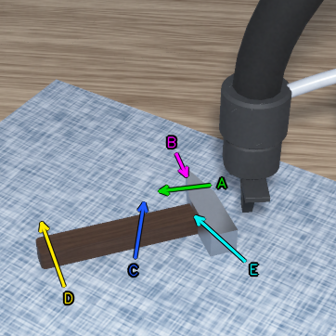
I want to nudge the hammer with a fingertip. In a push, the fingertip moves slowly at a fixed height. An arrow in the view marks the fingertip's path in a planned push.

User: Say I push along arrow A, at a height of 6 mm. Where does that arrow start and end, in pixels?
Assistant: From [209, 185] to [160, 191]

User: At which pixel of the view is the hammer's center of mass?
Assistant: [199, 217]

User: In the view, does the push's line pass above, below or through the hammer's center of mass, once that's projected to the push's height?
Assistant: Above it

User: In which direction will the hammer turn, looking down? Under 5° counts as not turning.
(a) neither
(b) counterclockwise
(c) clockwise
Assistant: b
